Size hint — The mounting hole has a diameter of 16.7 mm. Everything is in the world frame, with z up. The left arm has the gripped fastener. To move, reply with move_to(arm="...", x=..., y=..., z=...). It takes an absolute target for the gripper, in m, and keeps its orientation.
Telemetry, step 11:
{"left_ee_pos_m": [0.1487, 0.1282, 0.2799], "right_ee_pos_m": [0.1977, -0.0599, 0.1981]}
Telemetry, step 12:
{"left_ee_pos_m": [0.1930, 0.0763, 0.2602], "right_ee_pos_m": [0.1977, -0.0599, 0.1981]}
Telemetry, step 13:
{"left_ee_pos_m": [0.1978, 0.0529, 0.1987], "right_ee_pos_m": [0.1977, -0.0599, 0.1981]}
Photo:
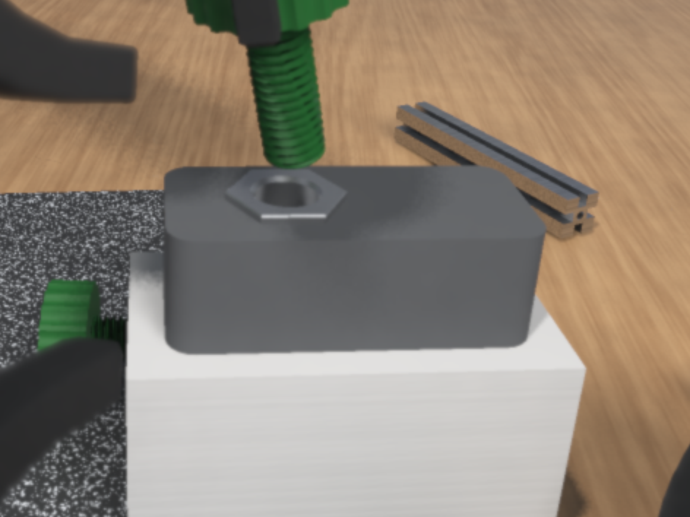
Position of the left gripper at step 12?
[0.1930, 0.0763, 0.2602]
